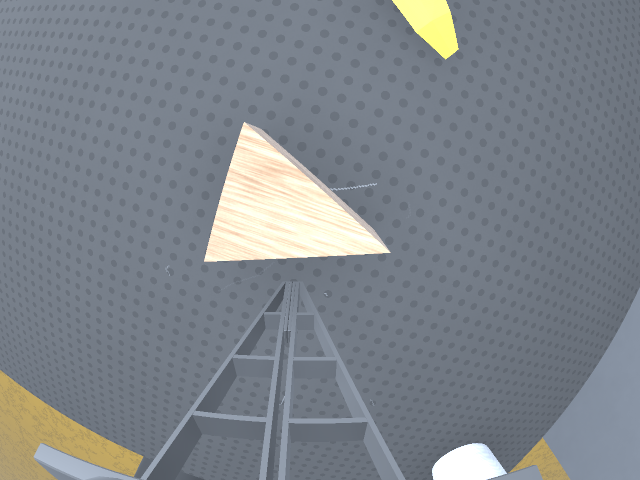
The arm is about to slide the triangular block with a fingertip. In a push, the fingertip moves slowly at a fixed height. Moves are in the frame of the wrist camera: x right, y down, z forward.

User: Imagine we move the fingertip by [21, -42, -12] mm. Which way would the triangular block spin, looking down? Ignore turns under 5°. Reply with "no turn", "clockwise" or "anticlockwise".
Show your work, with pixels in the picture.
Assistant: The push goes from [292, 287] to [341, 189].
In the picture, it goes mostly up.
The center of mass is at [283, 205]. Projected to the push's height, it's at [285, 201].
The push's line passes right of the center of mass.
Pushing up, right of the center of mass, turns it counterclockwise.
Answer: anticlockwise
